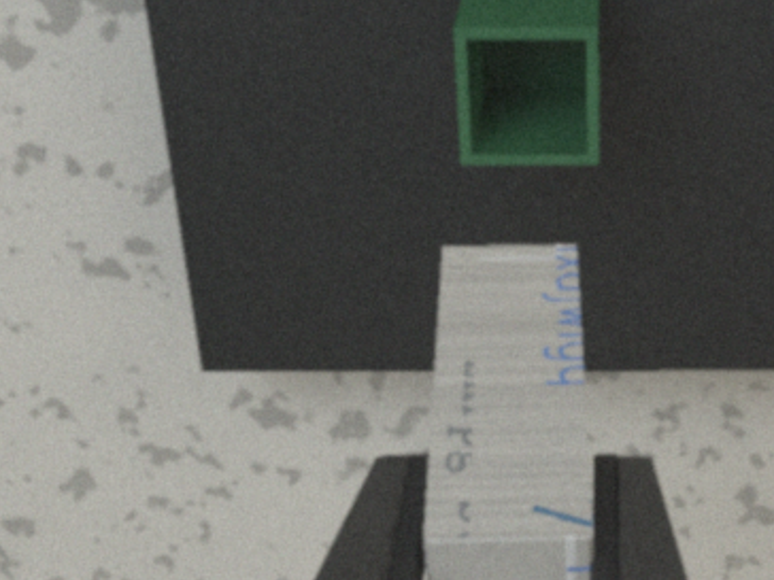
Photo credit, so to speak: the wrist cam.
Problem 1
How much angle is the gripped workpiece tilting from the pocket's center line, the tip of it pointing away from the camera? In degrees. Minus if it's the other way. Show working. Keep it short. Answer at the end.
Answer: If it were straight, the gripped workpiece would be seen about 26° from end-on
It's seen about 33° from end-on
Its tail end leans 33 - 26 = 7° away from the camera, so its tip points toward the camera
Answer: -7
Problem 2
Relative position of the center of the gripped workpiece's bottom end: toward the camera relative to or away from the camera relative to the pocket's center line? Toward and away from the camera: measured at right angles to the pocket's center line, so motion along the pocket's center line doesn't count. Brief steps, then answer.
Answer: Tip at [511, 300], pocket at [527, 97]
Gap along the axis ≈ 40.3 mm
Pushed straight in, it lands at [527, 165]
Its miss has a component of 67.0 px away from the camera
Scale that way ≈ 7.49 px/mm
Offset = 67.0 / 7.49 = 8.9 mm
Answer: away
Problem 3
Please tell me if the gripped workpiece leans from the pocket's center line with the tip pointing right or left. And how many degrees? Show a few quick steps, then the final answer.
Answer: Tip at [511, 300]
30 mm back along its center line: [511, 475]
If it were straight, that would be at [495, 440]
The difference has a component of 19.9 px right
At about 10.74 px/mm, that's 19.9 / 10.74 = 1.9 mm
Its tail end leans asin(1.9 / 30) = 4° that way, so its tip points left
Answer: left, 4°
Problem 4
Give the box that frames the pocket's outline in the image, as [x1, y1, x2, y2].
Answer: [465, 38, 587, 154]
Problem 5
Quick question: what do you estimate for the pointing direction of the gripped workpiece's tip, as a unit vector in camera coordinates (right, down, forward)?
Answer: [-0.05, -0.64, 0.77]
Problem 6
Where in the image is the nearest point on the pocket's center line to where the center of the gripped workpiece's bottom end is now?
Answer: [512, 222]
